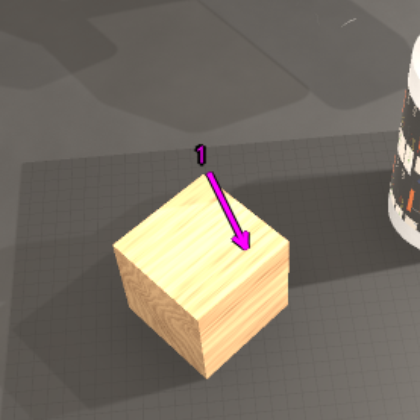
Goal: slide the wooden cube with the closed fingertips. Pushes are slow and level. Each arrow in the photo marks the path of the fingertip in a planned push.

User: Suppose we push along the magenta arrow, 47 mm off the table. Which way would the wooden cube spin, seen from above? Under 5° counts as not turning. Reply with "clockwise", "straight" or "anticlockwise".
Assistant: clockwise
